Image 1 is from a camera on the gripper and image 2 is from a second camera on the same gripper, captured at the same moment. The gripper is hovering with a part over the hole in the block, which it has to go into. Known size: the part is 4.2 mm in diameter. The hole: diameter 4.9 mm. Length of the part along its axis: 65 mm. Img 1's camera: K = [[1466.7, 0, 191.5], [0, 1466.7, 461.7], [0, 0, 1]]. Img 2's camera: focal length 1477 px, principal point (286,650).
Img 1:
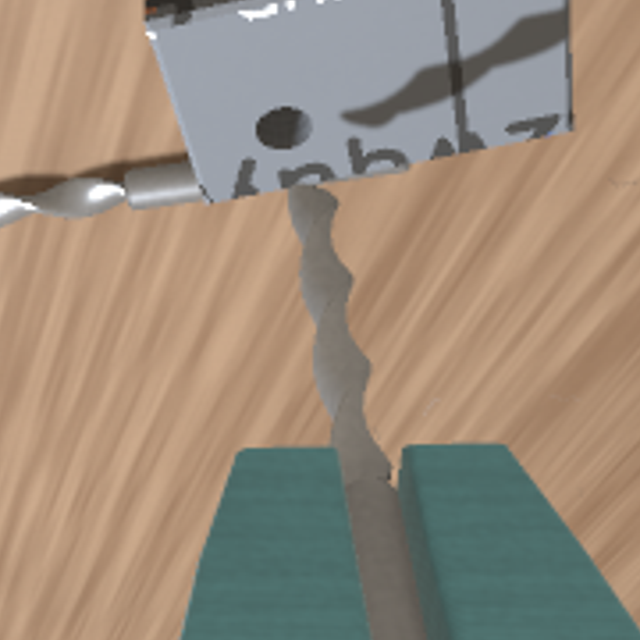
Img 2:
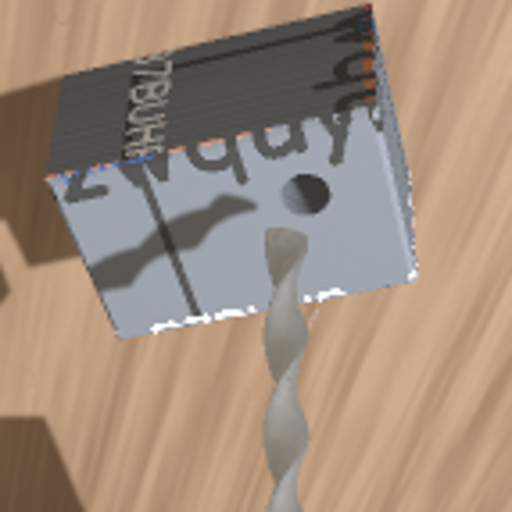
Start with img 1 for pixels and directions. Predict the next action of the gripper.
Tilt the part's rear end 13 degrees to the far side, pivoting on its leading end. Shift the part 1.7 mm left and 1.0 mm to the near side. Then push it straight in.
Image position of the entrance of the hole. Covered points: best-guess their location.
(284,128)
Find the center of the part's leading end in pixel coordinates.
(311,195)
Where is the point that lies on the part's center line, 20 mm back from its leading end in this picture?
(338,346)
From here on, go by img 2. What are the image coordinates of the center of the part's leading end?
(286,234)
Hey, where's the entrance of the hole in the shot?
(305,195)
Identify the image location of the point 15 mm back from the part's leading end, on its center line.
(286,368)
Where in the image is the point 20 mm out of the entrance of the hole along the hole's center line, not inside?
(305,332)
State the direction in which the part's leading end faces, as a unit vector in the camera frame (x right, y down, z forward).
[0.00, -0.92, 0.40]
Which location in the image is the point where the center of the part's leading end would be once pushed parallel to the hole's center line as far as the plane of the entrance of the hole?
(287,189)
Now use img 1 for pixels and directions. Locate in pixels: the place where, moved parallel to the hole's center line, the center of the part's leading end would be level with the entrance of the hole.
(304,134)
